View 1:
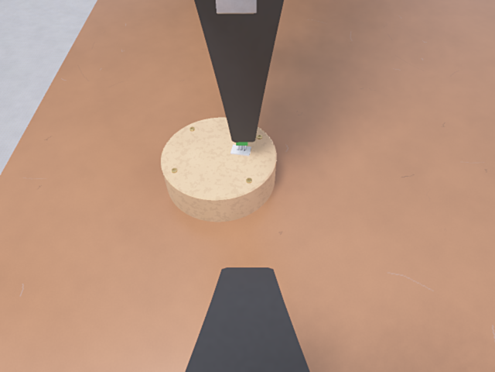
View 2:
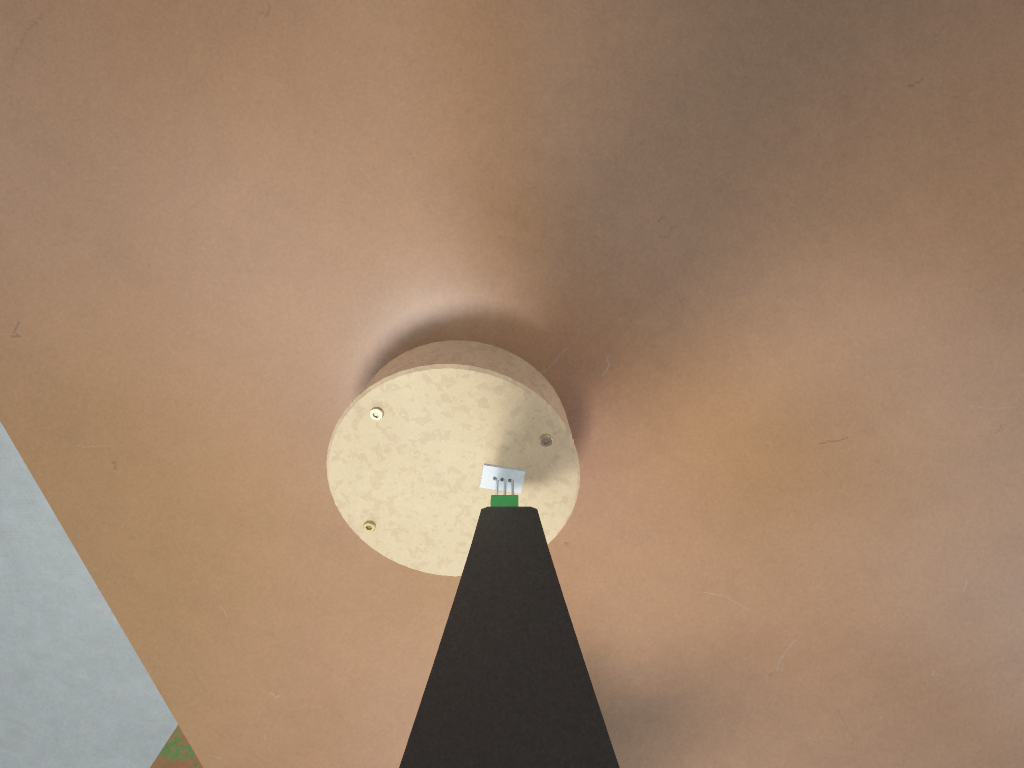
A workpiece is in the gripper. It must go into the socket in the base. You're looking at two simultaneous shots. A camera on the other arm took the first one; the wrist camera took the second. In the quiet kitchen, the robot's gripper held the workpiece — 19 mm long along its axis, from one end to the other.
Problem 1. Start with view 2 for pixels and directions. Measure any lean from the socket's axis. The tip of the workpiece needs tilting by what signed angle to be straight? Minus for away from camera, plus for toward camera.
-11.5°
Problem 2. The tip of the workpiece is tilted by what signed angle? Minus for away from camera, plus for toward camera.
+11.5°
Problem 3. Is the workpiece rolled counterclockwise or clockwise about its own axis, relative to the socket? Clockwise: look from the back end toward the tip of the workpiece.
counterclockwise
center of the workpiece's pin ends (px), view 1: (242, 149)
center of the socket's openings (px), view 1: (241, 149)
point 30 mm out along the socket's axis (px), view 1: (240, 117)
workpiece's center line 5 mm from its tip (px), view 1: (242, 145)
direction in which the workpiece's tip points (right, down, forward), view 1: [0.01, 0.48, 0.88]
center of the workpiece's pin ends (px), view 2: (504, 480)
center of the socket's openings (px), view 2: (502, 479)
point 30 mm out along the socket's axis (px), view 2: (500, 548)
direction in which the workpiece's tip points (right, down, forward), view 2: [0.00, -0.55, 0.84]
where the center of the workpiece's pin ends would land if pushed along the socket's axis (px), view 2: (504, 480)
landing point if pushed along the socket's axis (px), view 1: (242, 149)
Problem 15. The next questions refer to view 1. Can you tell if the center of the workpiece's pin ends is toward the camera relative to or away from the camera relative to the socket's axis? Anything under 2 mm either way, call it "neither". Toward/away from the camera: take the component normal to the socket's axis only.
neither
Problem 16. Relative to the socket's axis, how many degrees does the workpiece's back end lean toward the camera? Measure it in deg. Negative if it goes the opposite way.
11.5
